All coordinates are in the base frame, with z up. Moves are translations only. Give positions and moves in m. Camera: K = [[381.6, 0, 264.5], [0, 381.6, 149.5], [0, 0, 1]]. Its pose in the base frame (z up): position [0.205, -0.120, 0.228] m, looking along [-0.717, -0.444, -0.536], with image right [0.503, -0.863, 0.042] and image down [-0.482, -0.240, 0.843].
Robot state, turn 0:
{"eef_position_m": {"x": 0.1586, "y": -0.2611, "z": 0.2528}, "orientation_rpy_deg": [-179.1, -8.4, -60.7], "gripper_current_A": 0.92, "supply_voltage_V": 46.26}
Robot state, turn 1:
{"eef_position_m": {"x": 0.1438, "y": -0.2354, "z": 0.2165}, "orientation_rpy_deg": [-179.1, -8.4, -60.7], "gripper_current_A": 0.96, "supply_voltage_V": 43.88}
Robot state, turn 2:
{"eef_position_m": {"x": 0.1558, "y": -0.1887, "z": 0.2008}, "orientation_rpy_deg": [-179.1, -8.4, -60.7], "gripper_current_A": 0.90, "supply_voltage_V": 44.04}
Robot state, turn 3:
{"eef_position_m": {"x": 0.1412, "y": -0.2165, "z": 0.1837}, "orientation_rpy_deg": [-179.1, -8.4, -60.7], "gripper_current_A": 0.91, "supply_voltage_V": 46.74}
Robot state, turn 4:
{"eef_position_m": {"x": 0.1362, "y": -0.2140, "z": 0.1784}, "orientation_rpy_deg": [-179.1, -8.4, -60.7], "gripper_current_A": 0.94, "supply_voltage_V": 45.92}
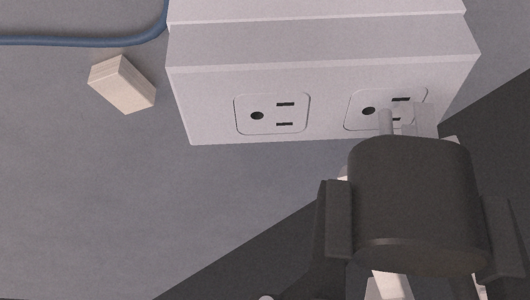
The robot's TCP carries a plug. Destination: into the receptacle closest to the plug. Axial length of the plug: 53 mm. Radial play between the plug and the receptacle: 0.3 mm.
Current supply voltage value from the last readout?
45.92 V
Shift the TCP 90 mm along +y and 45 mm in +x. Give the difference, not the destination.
{"x": 0.0450, "y": 0.0900, "z": 0.0000}
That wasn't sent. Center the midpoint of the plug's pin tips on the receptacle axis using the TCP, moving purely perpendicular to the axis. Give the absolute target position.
{"x": 0.1249, "y": -0.2198, "z": 0.1784}
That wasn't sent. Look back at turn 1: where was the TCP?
{"x": 0.1438, "y": -0.2354, "z": 0.2165}
